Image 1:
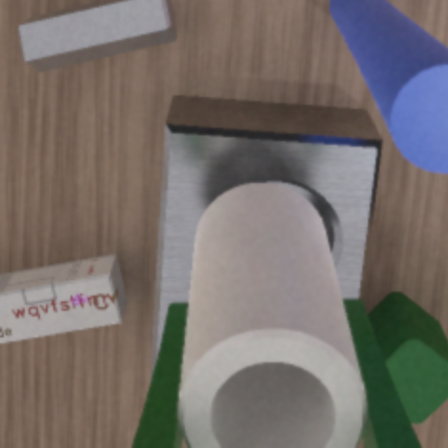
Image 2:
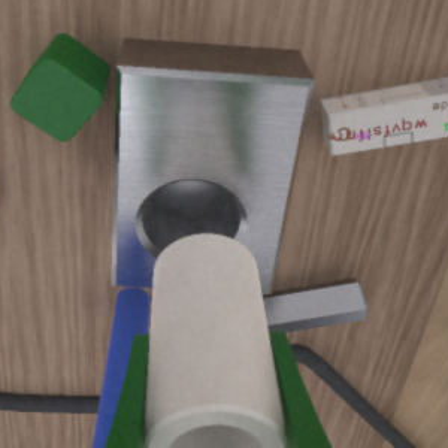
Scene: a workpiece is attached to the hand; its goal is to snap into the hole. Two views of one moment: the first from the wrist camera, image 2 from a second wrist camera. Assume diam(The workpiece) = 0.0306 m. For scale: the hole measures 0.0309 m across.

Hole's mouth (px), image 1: (274, 242)
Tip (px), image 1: (260, 243)
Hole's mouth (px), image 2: (191, 225)
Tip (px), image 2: (205, 274)
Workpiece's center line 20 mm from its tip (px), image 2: (208, 331)
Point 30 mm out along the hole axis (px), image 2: (193, 301)
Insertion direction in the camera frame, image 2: [0.00, -0.44, 0.90]
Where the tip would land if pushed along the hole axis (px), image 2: (203, 243)
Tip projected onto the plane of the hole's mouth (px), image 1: (258, 215)
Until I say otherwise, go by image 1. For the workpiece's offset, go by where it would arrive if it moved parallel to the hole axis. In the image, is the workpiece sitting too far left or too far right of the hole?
Left
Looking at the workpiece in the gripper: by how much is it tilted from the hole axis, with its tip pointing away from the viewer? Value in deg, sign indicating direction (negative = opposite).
0
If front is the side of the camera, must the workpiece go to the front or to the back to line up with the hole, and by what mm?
To the back, 7.7 mm.
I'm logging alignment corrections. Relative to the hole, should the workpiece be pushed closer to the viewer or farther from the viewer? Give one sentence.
It should be pushed farther from the viewer.
